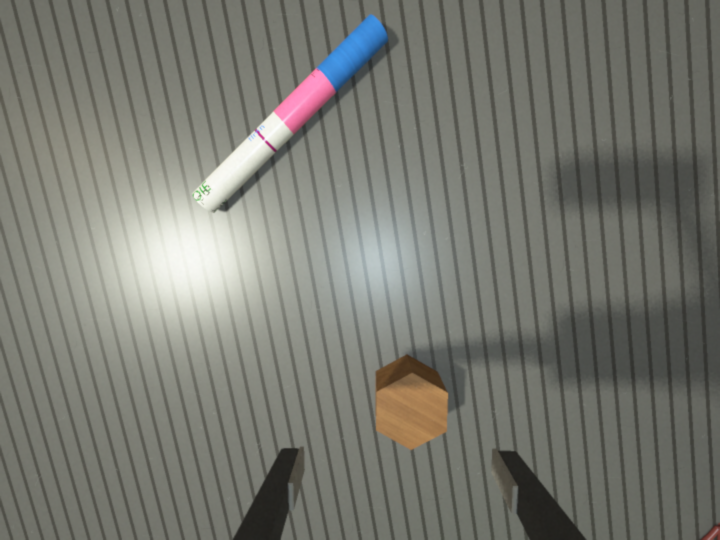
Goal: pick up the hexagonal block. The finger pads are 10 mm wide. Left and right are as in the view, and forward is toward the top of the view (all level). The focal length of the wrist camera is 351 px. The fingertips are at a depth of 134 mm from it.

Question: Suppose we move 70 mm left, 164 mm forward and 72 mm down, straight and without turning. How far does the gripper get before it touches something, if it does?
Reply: All the way
